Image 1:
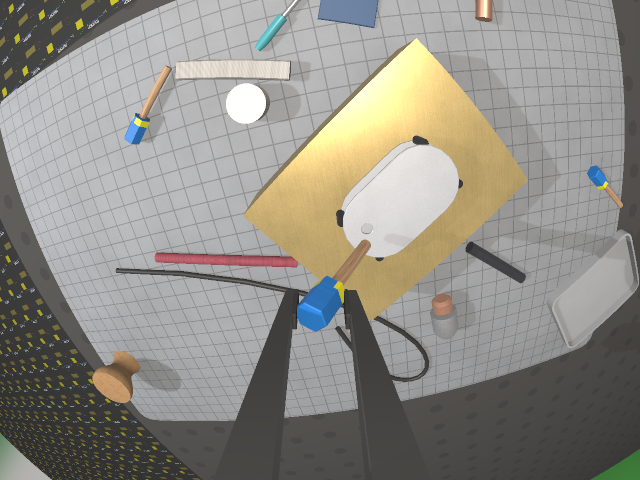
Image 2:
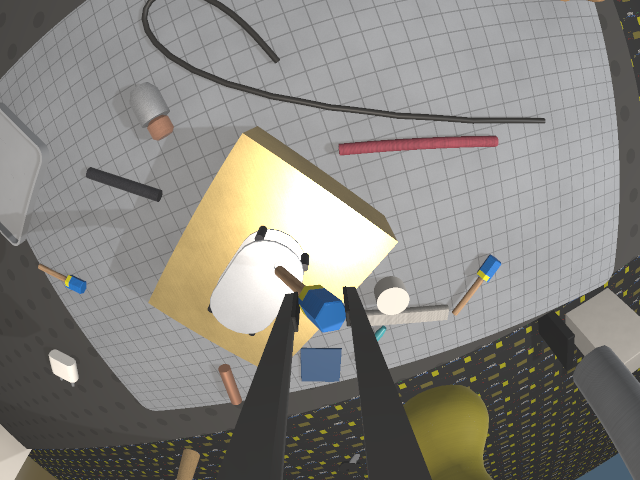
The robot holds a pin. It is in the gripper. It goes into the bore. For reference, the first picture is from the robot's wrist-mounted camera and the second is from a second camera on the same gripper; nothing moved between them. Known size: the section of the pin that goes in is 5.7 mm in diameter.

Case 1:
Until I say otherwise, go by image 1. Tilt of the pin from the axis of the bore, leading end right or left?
right
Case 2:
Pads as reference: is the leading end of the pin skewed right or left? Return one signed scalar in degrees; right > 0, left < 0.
27
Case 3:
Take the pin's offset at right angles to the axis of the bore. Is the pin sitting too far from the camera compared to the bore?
Yes
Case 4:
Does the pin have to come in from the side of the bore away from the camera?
Yes
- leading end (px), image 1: (366, 244)
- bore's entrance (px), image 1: (367, 229)
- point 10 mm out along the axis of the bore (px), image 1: (369, 236)
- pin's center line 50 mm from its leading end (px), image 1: (321, 303)
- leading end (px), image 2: (279, 270)
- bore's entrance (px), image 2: (279, 267)
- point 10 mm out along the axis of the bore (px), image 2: (277, 276)
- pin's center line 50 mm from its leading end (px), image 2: (321, 307)
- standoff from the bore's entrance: 11 mm
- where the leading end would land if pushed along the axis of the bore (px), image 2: (281, 261)
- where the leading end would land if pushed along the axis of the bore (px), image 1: (363, 235)
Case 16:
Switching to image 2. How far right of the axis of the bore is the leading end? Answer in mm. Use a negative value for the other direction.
0
